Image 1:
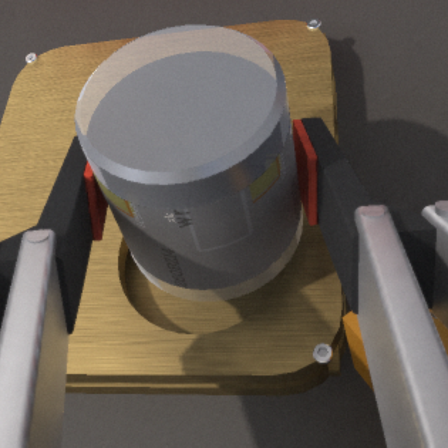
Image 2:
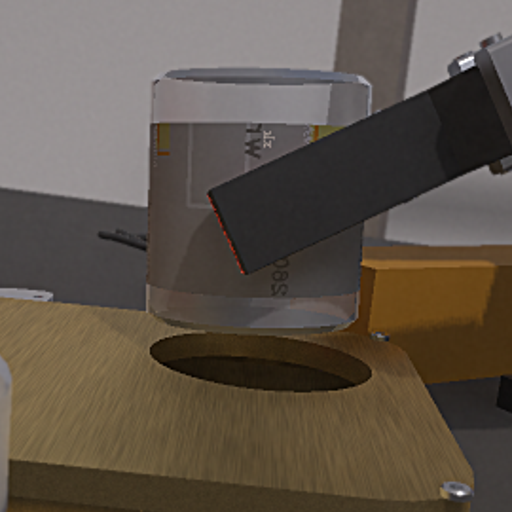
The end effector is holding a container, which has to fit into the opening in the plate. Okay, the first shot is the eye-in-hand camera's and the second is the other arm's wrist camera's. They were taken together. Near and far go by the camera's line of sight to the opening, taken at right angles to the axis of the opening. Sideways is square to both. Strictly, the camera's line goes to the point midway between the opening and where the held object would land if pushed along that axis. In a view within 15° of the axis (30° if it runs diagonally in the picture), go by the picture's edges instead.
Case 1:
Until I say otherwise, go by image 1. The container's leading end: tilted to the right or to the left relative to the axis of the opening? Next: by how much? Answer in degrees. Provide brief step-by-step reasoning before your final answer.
Leading end at (215, 224)
50 mm back along its center line: (183, 114)
If it were straight, that would be at (169, 124)
The difference has a component of 17.4 px to the right
At about 4.02 px/mm, that's 17.4 / 4.02 = 4.3 mm
Its top leans asin(4.3 / 50) = 5° that way, so its leading end points to the left
Final answer: 5 deg left
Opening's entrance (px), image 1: (201, 248)
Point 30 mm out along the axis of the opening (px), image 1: (175, 197)
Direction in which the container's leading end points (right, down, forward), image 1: [0.19, 0.67, 0.72]
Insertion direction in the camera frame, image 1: [0.26, 0.62, 0.74]
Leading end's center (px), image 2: (250, 319)
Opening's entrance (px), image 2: (260, 359)
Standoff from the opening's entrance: 8.4 mm
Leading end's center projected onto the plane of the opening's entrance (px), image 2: (247, 351)
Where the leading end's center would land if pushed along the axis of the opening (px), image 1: (221, 238)

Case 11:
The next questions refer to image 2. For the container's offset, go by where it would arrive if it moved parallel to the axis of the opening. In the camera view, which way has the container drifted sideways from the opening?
To the left
